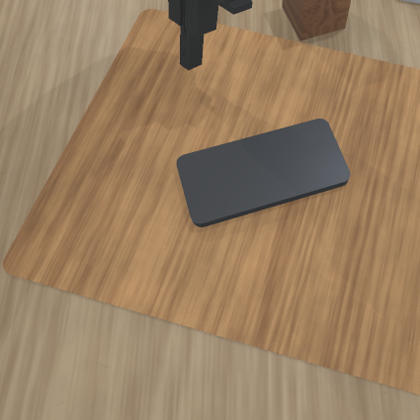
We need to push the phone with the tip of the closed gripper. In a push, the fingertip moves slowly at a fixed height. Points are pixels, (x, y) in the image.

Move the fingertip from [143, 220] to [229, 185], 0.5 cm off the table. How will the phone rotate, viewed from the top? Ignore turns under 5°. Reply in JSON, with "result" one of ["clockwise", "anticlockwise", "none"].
{"result": "none"}
